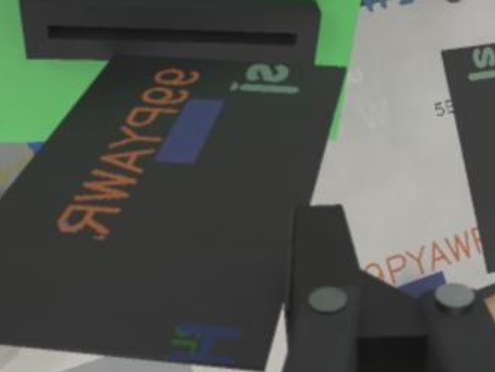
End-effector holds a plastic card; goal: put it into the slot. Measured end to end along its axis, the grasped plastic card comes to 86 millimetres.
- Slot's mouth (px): [177, 35]
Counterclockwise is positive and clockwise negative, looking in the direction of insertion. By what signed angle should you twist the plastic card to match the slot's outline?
-9°
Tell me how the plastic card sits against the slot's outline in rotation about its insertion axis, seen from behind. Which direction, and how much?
Counterclockwise, 9 degrees
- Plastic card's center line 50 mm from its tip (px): [157, 195]
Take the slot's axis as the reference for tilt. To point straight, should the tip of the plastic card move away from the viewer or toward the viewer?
toward
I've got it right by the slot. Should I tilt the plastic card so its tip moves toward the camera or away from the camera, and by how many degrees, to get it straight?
Tip toward the camera, 4°
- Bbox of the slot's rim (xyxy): [47, 25, 297, 45]
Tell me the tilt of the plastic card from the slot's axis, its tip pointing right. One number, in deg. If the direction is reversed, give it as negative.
20
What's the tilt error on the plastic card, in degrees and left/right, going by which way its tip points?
20° right
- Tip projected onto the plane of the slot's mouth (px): [224, 40]
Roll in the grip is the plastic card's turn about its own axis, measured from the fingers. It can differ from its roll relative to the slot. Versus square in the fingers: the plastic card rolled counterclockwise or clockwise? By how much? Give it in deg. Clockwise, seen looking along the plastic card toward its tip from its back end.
Clockwise, 1 degree
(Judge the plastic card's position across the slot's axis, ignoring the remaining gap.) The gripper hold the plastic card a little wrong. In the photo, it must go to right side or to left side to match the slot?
Left side
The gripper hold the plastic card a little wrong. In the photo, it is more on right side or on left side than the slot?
Right side
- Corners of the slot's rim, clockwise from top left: [47, 25], [297, 33], [296, 45], [48, 38]
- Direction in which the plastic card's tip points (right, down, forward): [0.14, -0.64, 0.76]
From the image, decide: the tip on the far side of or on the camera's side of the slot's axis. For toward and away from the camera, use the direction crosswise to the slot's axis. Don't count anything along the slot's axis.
Far side
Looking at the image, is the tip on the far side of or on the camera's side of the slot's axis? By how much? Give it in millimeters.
Far side, 2.8 mm
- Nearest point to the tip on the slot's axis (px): [180, 57]
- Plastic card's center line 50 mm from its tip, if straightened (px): [259, 203]
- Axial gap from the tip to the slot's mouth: 9.8 mm
